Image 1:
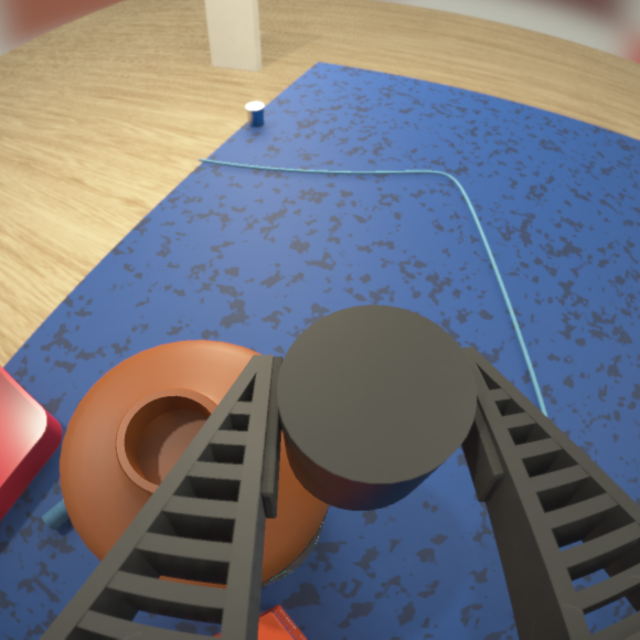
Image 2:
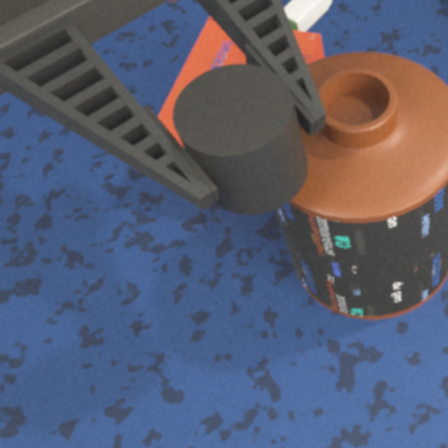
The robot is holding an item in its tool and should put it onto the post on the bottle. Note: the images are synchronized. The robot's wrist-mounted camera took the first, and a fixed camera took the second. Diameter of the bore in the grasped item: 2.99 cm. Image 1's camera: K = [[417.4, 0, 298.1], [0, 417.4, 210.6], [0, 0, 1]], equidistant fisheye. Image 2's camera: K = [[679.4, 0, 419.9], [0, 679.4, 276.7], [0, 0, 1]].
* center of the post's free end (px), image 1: (170, 439)
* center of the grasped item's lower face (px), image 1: (361, 439)
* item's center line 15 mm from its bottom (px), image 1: (369, 416)
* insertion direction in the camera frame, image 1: [0.02, 0.76, 0.65]
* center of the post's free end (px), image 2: (355, 98)
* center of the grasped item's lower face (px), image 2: (255, 171)
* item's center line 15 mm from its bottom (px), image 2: (244, 141)
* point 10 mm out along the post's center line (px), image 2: (353, 77)
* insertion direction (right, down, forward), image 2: [0.00, 0.46, 0.89]
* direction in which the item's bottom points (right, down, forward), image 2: [0.00, 0.46, 0.89]
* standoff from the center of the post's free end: 0.2 mm
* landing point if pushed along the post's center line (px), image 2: (255, 171)
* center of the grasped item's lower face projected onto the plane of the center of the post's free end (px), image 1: (360, 440)
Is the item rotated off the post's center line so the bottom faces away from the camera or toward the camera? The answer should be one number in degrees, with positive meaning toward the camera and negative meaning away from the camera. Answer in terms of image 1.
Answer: 0
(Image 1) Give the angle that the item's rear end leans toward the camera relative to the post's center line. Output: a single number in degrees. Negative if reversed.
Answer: 0
